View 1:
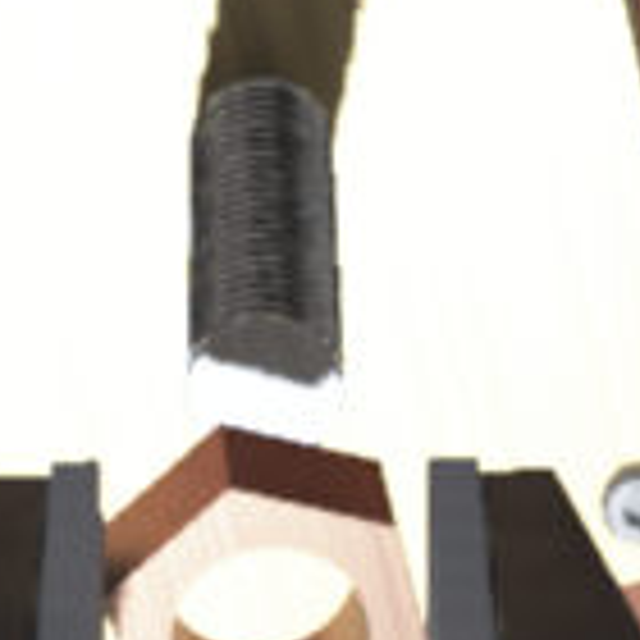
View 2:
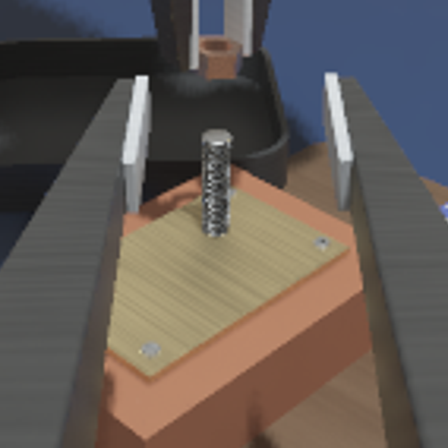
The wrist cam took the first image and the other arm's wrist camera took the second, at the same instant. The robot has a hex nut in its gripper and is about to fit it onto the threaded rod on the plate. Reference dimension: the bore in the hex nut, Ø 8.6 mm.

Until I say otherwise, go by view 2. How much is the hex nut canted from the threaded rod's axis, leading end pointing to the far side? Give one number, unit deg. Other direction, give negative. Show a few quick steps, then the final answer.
If it were straight, the hex nut would be seen about 64° from end-on
It's seen about 66° from end-on
Its tail end leans 66 - 64 = 2° to the far side, so its leading end points to the near side
=> -2

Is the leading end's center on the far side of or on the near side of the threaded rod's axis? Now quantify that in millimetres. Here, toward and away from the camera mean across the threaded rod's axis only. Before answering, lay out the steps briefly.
View 2: leading end at (214, 69), threaded rod at (216, 135)
View 1: leading end at (258, 562), threaded rod at (264, 391)
Let g be the gap along the axis, d the offset away from view 2's camera, and s the offset to the right in view 2
s ≈ -0.9 mm
In view 2 it looks 17.2 mm out along the axis: 0.87 g + 0.49 d = 17.2
In view 1 it looks 7.5 mm out along the axis: 0.44 g - 0.76 d + 0.48 s = 7.5
Solving: g = 19.3 mm, d = 0.8 mm
=> Far side, 0.8 mm
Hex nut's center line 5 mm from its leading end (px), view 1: (267, 618)
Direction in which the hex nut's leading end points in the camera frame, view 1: [-0.08, -0.43, 0.90]
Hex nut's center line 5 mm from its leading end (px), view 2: (215, 52)
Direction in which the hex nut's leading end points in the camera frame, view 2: [-0.08, 0.92, 0.37]
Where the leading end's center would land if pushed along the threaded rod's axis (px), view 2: (213, 134)
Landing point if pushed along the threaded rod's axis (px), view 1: (256, 370)
